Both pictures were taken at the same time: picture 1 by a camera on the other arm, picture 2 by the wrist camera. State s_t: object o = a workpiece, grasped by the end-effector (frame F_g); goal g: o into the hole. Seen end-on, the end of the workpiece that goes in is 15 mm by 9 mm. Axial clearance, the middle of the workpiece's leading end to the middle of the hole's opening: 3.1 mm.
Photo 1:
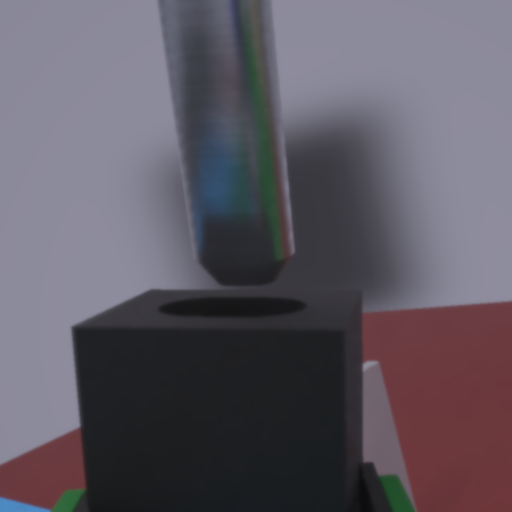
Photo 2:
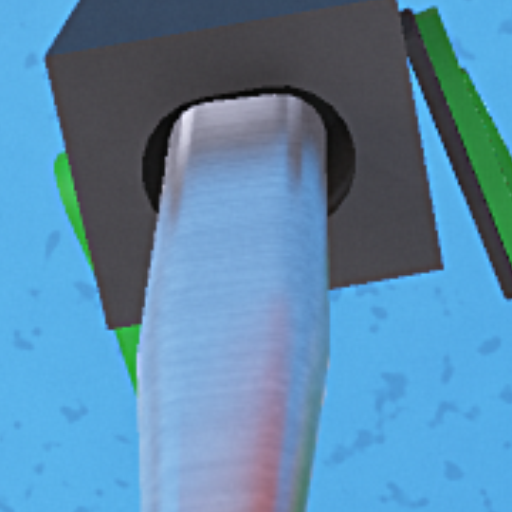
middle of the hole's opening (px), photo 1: (232,306)
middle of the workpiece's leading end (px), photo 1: (247,279)
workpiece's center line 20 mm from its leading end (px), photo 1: (231,143)
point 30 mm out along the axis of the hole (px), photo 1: (223,87)
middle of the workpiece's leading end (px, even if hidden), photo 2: (249,123)
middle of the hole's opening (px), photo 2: (249,166)
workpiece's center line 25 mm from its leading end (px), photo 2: (241,244)
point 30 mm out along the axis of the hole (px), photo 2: (240,260)
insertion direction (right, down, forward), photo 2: [-0.10, -0.28, 0.95]
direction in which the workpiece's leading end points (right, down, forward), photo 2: [-0.09, -0.45, 0.89]
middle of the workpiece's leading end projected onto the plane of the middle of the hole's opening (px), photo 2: (250,115)
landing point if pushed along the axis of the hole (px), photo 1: (248,300)
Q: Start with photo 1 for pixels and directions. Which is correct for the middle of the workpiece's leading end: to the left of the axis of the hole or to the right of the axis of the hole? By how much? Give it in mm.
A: 2.2 mm right
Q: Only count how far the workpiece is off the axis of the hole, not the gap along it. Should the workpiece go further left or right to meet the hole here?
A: left
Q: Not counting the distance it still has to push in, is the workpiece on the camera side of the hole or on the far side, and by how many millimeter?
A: On the far side, 4.7 mm.
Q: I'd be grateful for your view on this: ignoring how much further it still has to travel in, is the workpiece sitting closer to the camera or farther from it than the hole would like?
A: farther
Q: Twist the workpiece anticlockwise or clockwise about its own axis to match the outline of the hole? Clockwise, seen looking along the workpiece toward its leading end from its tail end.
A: anticlockwise
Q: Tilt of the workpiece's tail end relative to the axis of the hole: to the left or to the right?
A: left
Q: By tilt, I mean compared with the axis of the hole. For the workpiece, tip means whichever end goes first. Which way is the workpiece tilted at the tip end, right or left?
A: Right
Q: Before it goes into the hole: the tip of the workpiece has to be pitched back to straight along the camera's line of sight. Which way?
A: Toward the lens
